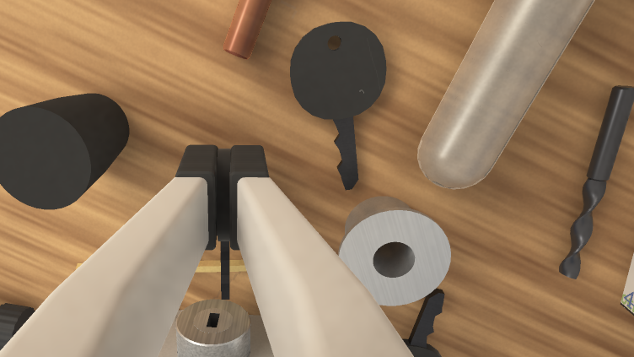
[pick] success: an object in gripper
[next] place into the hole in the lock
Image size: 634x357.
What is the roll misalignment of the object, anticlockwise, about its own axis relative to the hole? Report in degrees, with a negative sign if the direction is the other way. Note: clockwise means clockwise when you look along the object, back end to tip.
6

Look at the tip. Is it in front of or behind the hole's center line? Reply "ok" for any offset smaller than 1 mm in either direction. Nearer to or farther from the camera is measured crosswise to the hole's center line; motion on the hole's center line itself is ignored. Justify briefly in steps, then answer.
Tip at (225, 297), hole at (213, 320)
Gap along the axis ≈ 4.0 mm
Pushed straight in, it lands at (225, 307)
Its miss has a component of 11.8 px away from the viewer
Scale that way ≈ 1.88 px/mm
Offset = 11.8 / 1.88 = 6.3 mm
Answer: behind
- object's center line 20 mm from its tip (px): (225, 243)
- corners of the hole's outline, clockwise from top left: (210, 312), (220, 313), (216, 327), (206, 327)
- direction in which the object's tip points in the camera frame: [-0.01, 0.93, 0.37]
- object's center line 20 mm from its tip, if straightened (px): (225, 243)
